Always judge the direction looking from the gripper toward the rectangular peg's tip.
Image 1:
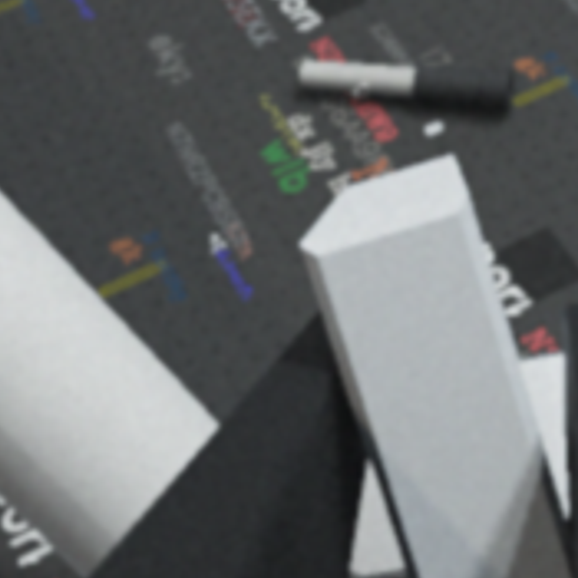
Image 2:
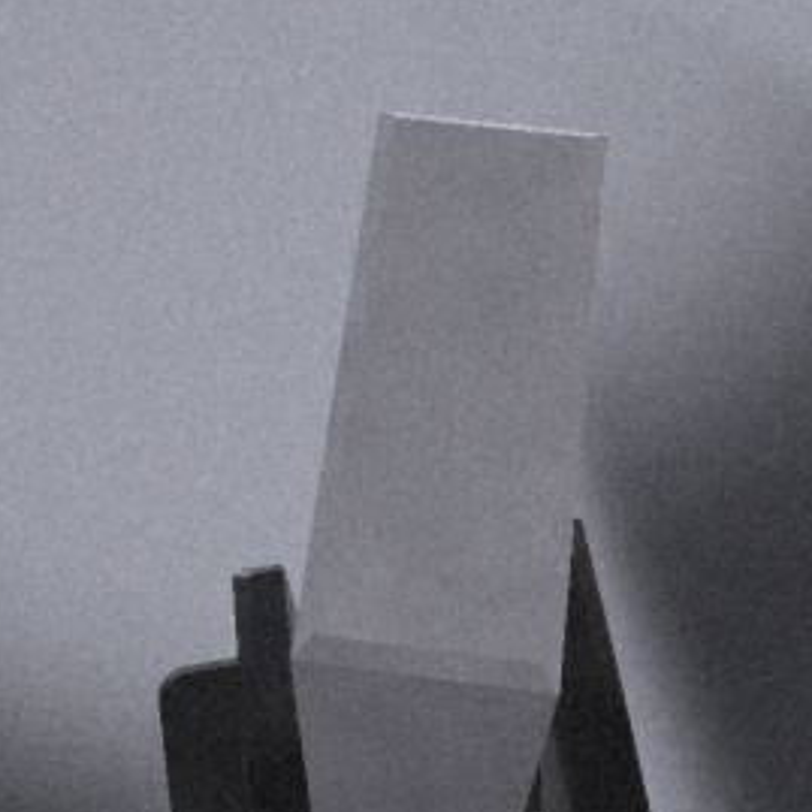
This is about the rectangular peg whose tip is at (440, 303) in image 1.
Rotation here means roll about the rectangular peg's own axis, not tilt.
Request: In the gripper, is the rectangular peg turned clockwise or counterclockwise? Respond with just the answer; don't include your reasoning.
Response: counterclockwise
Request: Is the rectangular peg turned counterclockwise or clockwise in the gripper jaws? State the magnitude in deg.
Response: counterclockwise, 15.5°
